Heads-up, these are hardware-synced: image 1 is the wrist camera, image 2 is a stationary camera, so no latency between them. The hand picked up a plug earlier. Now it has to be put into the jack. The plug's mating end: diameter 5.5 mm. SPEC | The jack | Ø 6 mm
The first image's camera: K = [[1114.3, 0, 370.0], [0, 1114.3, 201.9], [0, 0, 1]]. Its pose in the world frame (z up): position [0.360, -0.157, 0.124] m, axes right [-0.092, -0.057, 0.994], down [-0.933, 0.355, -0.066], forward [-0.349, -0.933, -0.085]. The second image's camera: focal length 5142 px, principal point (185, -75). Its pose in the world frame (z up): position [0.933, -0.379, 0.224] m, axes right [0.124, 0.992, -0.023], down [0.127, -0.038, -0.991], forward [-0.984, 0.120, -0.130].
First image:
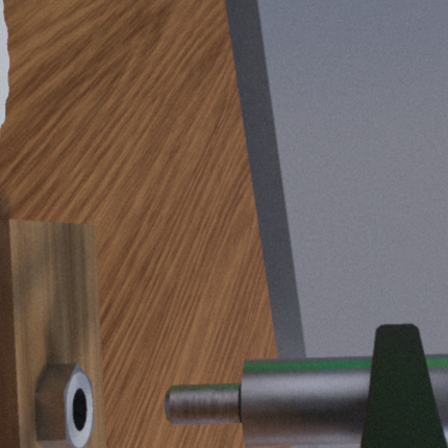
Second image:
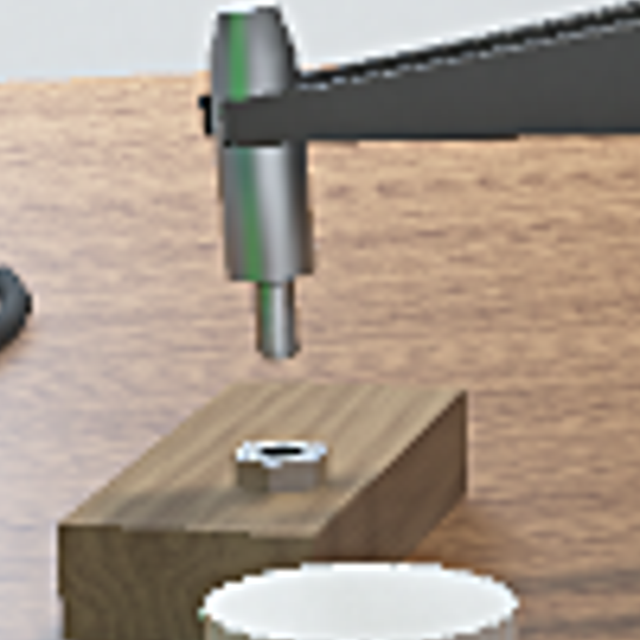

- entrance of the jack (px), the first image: (79, 409)
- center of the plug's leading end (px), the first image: (167, 405)
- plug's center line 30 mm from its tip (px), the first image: (384, 399)
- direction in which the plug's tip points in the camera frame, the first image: [-1.00, 0.03, 0.01]
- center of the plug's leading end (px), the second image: (279, 358)
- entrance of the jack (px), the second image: (281, 451)
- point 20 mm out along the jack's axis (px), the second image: (278, 301)
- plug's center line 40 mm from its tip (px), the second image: (252, 54)
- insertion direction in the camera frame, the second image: [0.02, 0.99, 0.13]
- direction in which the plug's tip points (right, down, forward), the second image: [0.09, 0.99, 0.08]
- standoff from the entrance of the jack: 12 mm
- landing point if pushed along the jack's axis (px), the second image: (281, 451)
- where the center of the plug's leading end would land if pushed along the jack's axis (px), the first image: (79, 409)
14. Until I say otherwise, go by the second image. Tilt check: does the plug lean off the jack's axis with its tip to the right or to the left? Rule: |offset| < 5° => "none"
none
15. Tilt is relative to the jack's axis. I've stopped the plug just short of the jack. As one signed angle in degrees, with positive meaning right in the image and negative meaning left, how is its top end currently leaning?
-4°
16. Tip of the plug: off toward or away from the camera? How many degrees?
Toward, 3°
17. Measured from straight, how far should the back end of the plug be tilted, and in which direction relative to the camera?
3°, toward the camera
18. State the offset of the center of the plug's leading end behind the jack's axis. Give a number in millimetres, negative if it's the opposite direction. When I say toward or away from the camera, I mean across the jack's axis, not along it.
0
